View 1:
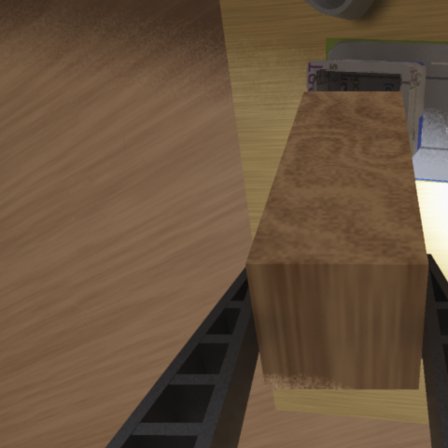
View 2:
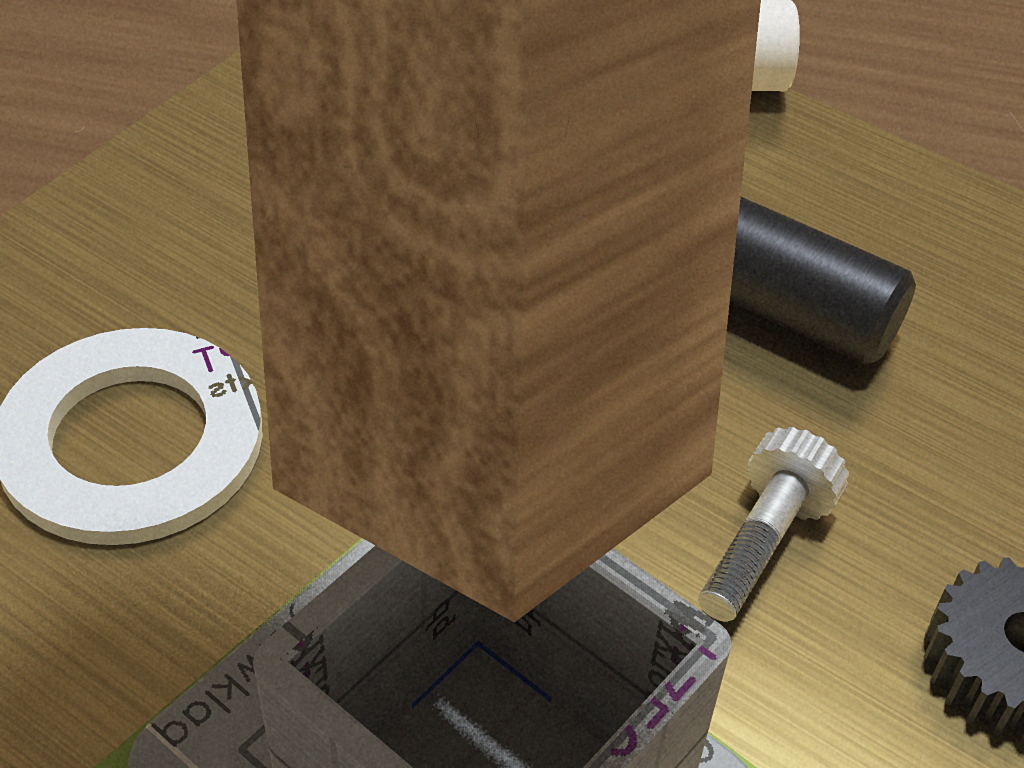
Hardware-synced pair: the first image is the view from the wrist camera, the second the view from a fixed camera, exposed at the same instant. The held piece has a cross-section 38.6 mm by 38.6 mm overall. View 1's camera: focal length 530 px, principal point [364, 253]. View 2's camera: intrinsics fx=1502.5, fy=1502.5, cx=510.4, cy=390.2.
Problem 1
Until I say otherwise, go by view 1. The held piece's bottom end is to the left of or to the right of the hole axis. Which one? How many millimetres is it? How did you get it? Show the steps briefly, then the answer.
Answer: Tip at [353, 138], hole at [356, 117]
Gap along the axis ≈ 27.0 mm
Pushed straight in, it lands at [367, 129]
Its miss has a component of 11.5 px to the right
Scale that way ≈ 2.12 px/mm
Offset = 11.5 / 2.12 = 5.4 mm
Answer: 5.4 mm right

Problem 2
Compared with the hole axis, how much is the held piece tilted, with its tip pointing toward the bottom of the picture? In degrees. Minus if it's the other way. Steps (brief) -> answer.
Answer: Tip at [353, 138]
50 mm back along its center line: [349, 195]
If it were straight, that would be at [316, 159]
The difference has a component of 35.1 px toward the bottom of the picture
At about 2.97 px/mm, that's 35.1 / 2.97 = 11.8 mm
Its tail end leans asin(11.8 / 50) = 14° that way, so its tip points toward the top of the picture
Answer: -14

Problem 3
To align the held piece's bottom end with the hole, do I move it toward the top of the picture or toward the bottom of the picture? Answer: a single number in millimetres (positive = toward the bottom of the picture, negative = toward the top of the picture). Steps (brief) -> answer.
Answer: Tip at [353, 138], hole at [356, 117]
Gap along the axis ≈ 27.0 mm
Pushed straight in, it lands at [367, 129]
Its miss has a component of 12.4 px toward the bottom of the picture
Scale that way ≈ 2.22 px/mm
Offset = 12.4 / 2.22 = 5.6 mm
Answer: -5.6

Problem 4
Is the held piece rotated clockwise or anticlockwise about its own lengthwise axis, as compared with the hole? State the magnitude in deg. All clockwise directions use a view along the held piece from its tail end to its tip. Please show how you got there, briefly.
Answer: Across its tip, its midline runs from [306, 138] to [400, 138]
Matched to the hole, that would run from [306, 137] to [400, 138]
So it's rolled about 1° anticlockwise
Answer: 1 degree anticlockwise

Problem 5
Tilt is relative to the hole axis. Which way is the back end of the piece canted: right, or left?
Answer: It's canted right.

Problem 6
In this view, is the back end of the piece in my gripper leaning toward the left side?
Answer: No
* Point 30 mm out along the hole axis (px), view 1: [338, 124]
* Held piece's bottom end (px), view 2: [494, 481]
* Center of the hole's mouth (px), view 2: [494, 650]
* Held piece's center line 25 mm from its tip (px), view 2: [497, 301]
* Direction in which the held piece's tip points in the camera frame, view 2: [-0.02, 0.86, 0.51]
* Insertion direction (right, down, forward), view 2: [-0.03, 0.66, 0.75]
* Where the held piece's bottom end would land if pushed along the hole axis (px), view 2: [490, 601]

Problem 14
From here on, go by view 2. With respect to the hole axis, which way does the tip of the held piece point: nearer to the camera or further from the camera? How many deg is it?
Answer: 18 degrees nearer

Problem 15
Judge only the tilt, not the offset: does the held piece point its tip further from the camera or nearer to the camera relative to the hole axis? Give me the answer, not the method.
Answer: Nearer
